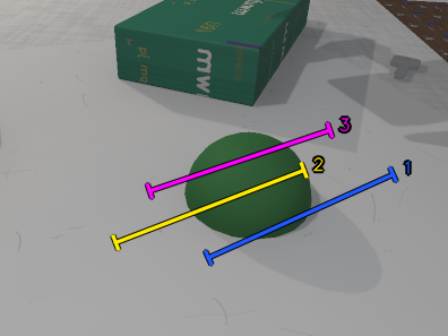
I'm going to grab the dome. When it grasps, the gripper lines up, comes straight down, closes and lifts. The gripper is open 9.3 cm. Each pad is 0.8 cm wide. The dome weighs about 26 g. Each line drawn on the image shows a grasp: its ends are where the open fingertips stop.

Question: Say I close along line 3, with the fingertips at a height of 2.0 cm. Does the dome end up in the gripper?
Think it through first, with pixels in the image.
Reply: Open fingertips: (149, 191) and (329, 130)
Way in: clear.
The fingers overlap it by 0.8 cm from their tips.
They meet a corner or a slope.
That's too steep for friction to hold.
Answer: No.
